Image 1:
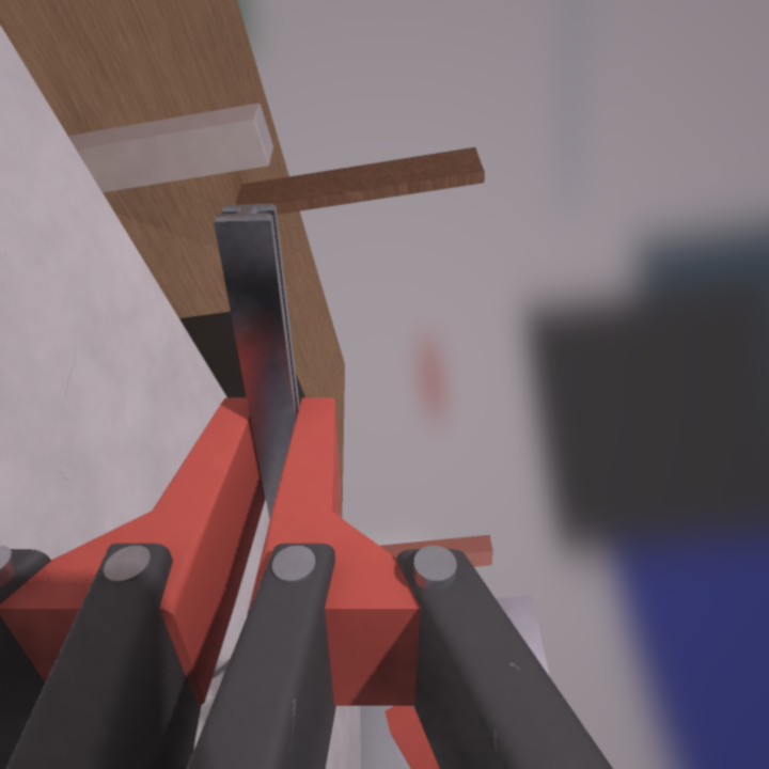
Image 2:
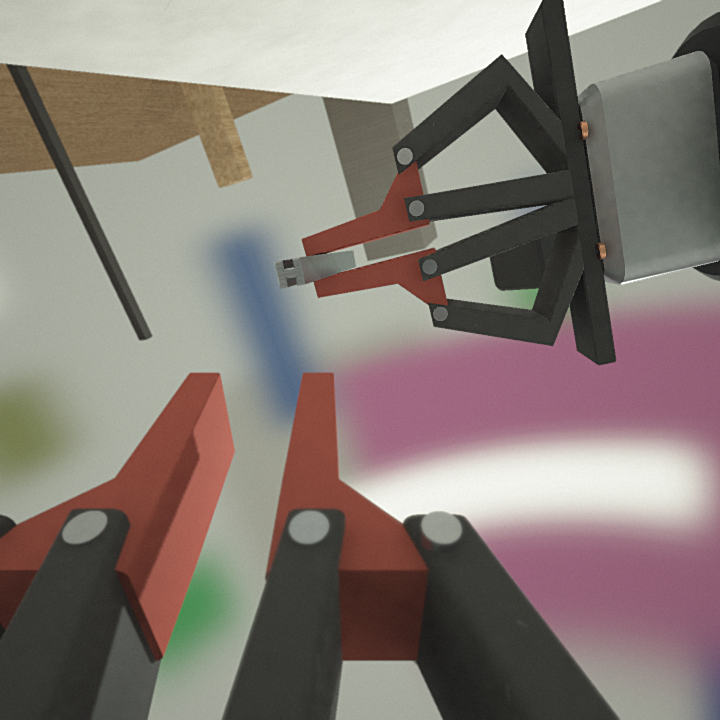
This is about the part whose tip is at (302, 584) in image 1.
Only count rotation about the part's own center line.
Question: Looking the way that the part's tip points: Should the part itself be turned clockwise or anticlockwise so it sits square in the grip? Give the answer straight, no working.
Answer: clockwise
